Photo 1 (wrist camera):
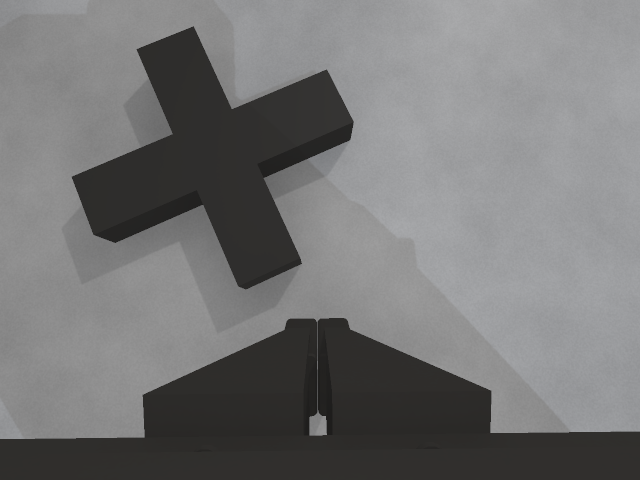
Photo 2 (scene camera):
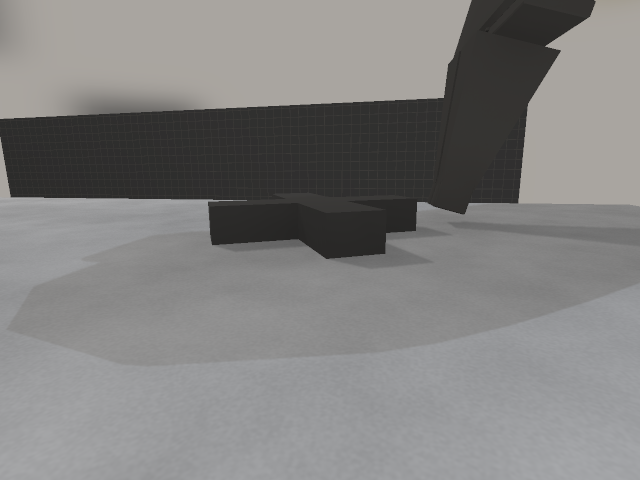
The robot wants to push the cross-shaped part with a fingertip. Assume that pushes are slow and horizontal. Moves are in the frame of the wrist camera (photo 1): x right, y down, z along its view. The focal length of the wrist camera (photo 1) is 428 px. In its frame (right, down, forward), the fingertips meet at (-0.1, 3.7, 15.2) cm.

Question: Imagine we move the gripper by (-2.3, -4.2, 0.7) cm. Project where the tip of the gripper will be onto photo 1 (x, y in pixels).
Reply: (256, 226)

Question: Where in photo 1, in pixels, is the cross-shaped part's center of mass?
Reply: (219, 157)

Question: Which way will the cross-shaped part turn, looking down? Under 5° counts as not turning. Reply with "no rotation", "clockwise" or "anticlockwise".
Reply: no rotation

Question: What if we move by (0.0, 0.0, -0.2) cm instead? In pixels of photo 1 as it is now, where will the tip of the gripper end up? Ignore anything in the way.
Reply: (317, 343)

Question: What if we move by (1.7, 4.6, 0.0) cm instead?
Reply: (364, 471)
